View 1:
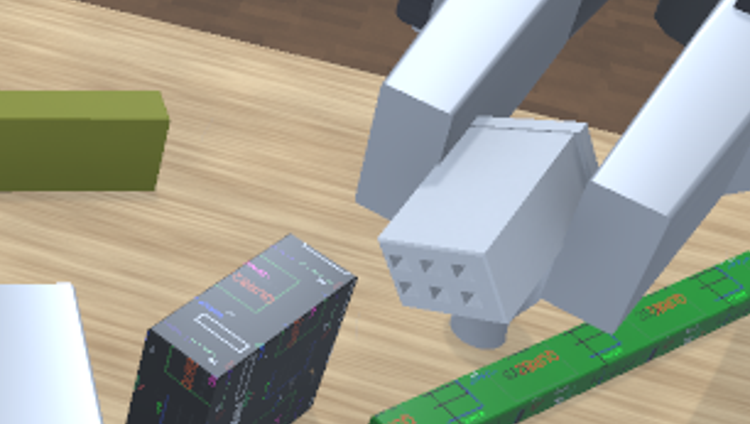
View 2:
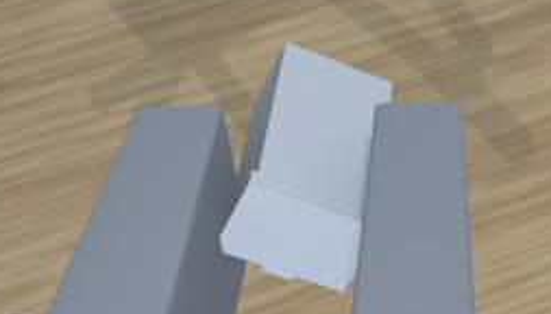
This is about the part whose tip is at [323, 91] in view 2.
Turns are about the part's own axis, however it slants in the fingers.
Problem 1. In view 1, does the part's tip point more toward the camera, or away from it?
Toward

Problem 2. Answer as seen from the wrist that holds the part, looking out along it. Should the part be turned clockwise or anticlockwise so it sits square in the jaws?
Anticlockwise

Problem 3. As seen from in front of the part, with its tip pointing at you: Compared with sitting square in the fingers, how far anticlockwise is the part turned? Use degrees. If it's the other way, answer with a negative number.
28
